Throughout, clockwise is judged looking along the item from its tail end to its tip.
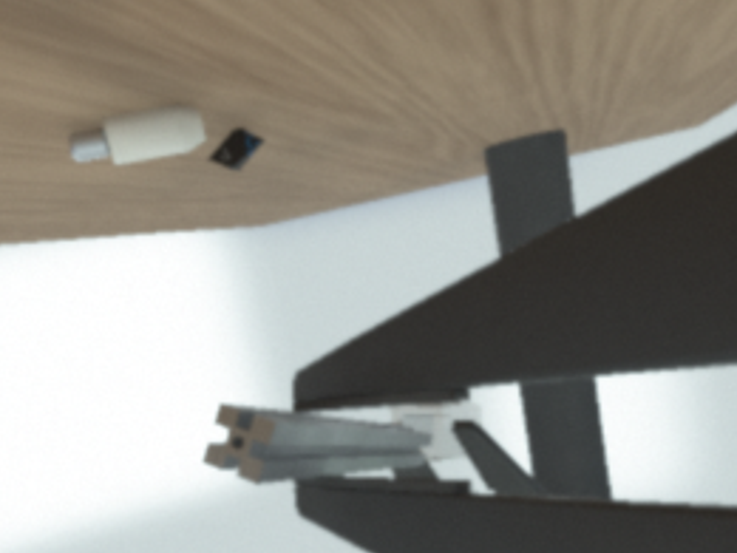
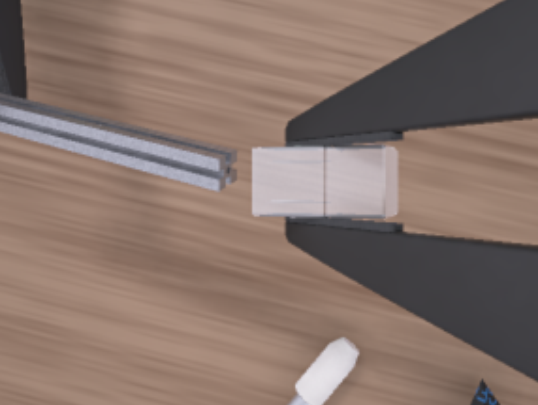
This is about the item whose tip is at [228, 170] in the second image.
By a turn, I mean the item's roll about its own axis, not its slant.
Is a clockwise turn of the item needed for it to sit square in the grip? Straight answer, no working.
no
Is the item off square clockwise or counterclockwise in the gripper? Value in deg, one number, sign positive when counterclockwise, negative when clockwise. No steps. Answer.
-20
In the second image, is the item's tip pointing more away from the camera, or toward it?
toward
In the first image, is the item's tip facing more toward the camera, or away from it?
away
